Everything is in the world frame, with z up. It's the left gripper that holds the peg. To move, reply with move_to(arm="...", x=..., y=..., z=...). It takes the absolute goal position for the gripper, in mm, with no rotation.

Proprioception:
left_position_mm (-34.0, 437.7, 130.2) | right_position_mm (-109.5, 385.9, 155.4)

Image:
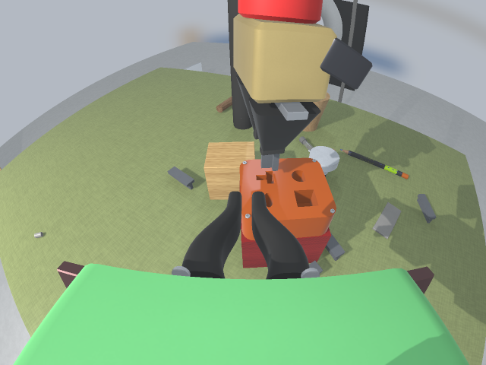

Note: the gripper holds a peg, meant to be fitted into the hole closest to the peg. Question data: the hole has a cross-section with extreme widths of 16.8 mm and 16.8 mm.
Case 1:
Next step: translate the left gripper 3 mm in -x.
move_to(arm="left", x=-37.0, y=437.7, z=130.2)
